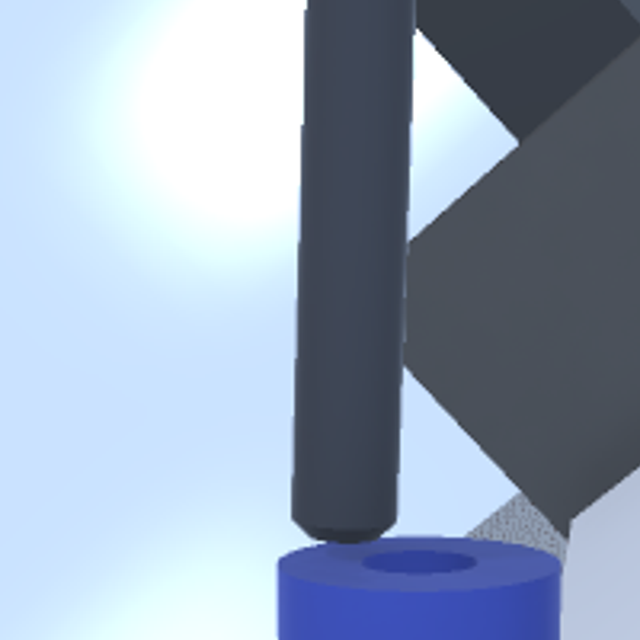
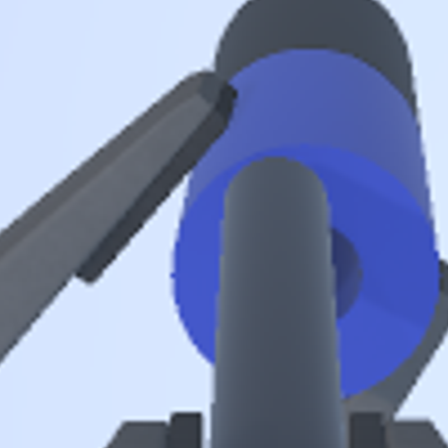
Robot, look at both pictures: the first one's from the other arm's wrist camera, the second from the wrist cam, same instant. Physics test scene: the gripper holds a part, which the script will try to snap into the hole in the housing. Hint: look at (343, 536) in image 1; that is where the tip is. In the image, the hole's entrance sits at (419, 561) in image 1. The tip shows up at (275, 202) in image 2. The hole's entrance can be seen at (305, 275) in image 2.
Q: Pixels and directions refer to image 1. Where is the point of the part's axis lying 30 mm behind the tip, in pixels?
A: (358, 73)
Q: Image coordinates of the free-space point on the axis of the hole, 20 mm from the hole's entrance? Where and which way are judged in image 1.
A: (419, 250)
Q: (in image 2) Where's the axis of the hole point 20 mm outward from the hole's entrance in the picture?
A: (302, 365)
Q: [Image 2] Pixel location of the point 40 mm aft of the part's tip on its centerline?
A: (276, 414)
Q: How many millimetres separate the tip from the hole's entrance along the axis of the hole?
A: 1.1 mm
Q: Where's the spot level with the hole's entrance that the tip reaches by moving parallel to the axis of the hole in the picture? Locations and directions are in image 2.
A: (276, 198)
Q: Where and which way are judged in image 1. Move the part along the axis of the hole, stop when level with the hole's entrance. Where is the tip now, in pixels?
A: (343, 553)
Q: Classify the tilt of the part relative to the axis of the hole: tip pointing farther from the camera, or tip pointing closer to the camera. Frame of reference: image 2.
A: Closer
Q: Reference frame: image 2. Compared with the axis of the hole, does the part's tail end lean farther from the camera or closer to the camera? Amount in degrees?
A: Farther, 1.8 deg
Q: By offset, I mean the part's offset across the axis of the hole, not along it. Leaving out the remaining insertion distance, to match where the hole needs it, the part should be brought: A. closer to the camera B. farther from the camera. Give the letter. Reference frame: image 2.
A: B
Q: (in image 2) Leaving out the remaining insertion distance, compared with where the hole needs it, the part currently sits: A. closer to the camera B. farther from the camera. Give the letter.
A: A
